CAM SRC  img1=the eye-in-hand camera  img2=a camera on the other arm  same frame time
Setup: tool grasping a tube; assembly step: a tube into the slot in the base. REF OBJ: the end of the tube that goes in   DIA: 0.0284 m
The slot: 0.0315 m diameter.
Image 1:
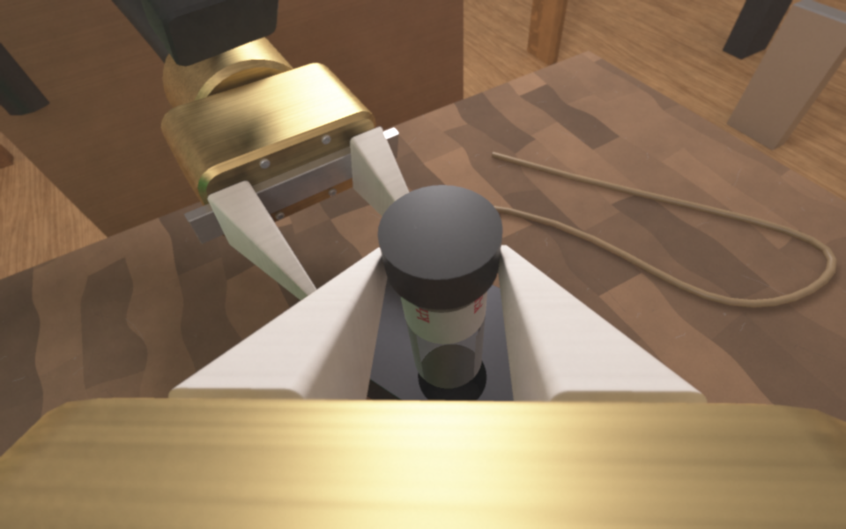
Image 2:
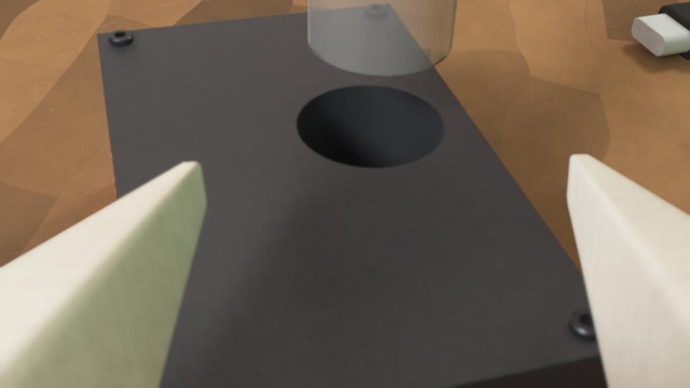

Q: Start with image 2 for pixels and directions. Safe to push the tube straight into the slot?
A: Yes. It's lined up and straight, so slide it straight in.
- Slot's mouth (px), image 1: (452, 375)
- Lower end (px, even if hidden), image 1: (447, 356)
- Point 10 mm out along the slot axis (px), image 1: (451, 366)
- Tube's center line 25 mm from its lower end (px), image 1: (446, 327)
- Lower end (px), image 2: (379, 43)
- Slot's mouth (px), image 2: (370, 123)
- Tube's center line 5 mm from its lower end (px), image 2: (381, 20)
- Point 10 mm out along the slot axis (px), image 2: (372, 83)
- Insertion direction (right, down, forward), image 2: [-0.03, 0.78, 0.62]
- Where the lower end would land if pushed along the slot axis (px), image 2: (375, 126)
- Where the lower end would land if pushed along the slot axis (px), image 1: (449, 375)

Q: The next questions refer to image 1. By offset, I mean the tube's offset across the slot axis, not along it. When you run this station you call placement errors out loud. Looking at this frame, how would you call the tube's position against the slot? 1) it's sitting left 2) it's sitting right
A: 1

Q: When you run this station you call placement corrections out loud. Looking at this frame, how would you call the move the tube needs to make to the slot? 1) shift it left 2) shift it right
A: 2
